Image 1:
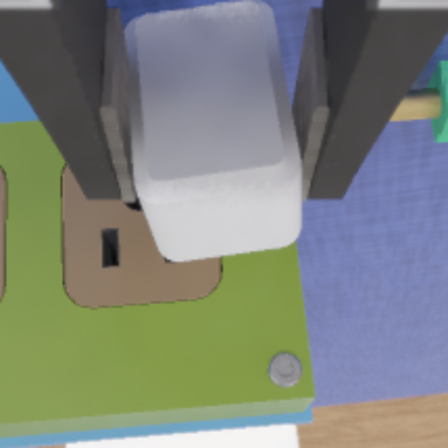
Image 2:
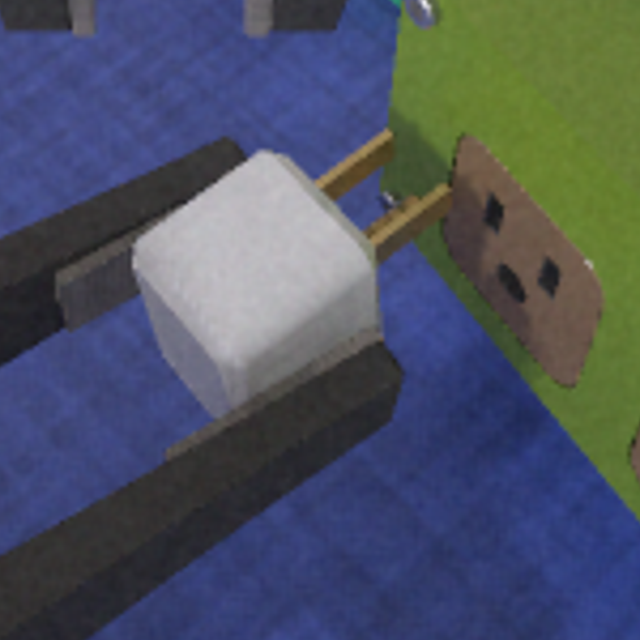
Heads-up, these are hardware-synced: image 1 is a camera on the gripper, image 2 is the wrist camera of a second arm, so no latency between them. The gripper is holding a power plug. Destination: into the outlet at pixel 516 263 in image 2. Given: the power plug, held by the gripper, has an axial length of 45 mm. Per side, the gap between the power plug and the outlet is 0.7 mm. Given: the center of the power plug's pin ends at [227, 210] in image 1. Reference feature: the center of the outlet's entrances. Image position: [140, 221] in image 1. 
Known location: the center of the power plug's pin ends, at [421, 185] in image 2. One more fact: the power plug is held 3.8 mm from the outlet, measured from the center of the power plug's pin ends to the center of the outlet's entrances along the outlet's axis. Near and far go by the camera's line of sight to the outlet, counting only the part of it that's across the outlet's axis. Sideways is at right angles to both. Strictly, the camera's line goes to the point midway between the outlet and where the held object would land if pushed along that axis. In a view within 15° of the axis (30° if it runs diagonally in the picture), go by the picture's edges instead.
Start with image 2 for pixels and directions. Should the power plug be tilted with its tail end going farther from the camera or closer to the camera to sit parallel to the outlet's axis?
Closer
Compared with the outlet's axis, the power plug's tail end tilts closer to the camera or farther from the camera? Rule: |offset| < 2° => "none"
Farther
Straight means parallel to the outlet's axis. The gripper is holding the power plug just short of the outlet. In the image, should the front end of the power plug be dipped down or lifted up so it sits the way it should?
down
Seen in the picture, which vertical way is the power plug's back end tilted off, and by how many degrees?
Down, 7°
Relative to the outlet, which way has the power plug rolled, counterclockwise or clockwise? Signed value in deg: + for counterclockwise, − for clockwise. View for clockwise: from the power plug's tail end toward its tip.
+2
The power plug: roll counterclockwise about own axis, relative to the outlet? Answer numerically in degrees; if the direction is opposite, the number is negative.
+2
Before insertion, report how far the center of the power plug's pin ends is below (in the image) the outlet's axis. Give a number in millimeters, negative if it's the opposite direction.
-17.0
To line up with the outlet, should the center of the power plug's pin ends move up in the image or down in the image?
Down
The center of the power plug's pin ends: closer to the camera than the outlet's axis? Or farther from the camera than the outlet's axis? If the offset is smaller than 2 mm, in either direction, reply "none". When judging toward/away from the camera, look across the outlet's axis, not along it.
Farther
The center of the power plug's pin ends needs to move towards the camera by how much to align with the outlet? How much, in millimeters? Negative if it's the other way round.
+7.0
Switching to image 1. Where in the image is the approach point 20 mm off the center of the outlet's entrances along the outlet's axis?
[132, 186]
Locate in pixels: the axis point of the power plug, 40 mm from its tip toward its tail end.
[209, 104]
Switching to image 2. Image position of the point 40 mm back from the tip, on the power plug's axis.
[216, 339]
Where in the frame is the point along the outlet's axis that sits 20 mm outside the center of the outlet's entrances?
[407, 327]
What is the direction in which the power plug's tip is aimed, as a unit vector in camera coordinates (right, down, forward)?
[0.80, -0.53, 0.27]
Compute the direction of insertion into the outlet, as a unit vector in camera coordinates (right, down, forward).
[0.86, -0.41, 0.30]
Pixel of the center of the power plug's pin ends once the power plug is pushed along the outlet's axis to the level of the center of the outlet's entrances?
[441, 174]
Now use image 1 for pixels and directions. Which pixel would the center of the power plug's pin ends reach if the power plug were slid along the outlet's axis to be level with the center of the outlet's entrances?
[227, 216]
